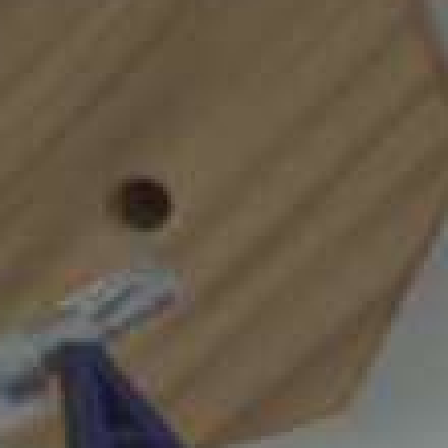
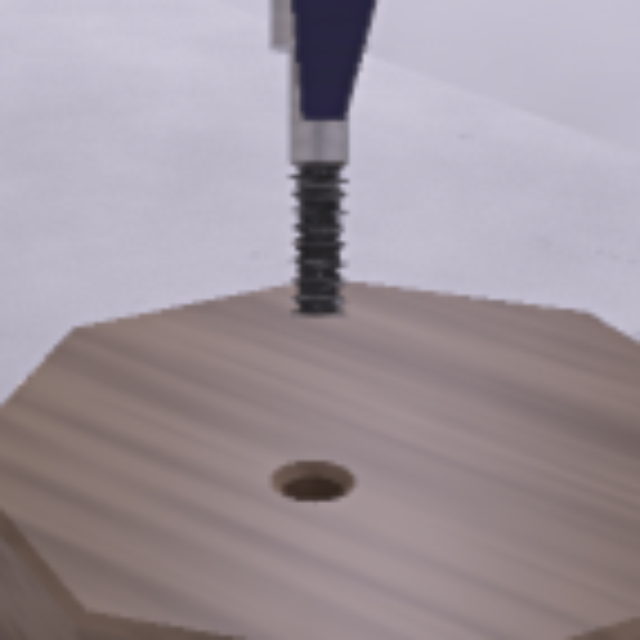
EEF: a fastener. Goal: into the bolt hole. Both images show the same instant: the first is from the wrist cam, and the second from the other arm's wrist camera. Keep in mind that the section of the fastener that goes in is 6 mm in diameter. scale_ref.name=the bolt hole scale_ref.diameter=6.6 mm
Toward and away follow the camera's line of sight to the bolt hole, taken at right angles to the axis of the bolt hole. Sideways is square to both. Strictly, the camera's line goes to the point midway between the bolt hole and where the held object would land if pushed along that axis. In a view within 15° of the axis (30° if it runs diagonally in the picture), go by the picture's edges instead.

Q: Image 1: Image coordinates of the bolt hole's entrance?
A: (142, 209)
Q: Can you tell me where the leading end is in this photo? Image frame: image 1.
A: (154, 285)
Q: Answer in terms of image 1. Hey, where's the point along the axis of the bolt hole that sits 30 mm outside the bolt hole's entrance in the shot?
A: (82, 310)
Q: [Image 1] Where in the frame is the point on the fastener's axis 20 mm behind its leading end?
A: (35, 353)
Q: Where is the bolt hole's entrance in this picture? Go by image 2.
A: (313, 480)
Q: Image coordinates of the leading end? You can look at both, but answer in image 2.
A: (318, 316)
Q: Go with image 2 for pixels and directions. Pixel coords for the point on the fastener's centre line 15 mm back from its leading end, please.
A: (319, 155)
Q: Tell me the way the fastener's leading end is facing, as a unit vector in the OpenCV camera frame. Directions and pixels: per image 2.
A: [0.01, 0.97, 0.24]
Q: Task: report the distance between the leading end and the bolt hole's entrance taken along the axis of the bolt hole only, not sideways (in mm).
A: 21 mm
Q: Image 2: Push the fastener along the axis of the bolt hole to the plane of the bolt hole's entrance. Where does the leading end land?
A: (312, 505)
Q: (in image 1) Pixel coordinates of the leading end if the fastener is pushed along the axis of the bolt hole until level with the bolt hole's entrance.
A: (187, 217)
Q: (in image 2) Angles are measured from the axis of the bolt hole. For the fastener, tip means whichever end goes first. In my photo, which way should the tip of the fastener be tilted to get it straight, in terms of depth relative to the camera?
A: Away from the camera
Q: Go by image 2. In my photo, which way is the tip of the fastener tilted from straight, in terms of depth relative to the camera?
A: Toward the camera
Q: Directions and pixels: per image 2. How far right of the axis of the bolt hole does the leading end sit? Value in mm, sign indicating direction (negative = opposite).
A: 0
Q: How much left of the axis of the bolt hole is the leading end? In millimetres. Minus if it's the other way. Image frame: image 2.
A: 0
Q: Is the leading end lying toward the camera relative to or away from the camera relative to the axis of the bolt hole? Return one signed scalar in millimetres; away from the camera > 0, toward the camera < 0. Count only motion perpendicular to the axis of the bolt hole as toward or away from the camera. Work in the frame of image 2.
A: -5
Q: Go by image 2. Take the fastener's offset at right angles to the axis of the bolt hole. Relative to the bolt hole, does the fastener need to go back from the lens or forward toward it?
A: Back from the lens, 5 mm.
